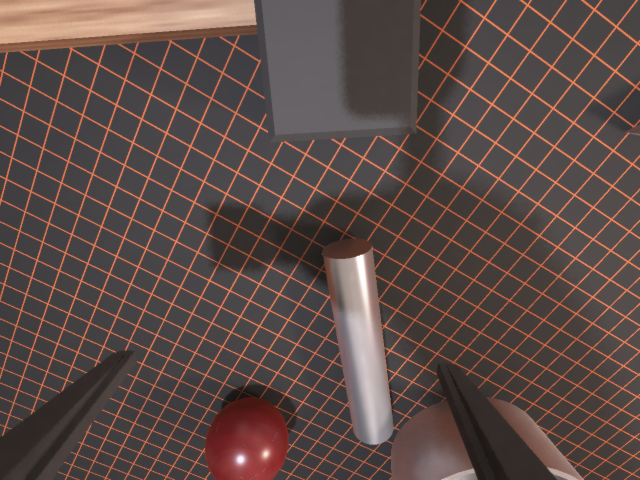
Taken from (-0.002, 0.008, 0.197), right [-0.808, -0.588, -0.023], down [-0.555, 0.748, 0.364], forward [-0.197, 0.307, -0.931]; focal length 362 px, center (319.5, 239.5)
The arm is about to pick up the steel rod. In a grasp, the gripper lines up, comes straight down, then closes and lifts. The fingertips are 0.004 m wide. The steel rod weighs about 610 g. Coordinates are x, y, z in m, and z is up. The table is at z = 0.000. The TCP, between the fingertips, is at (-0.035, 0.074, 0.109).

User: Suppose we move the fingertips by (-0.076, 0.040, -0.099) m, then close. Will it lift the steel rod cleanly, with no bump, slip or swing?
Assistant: Yes
